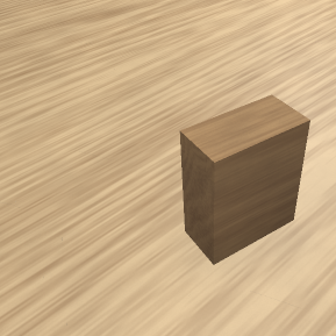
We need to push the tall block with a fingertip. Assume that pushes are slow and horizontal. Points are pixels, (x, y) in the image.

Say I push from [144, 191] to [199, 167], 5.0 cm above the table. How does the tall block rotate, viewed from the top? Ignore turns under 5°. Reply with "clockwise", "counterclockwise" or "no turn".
clockwise
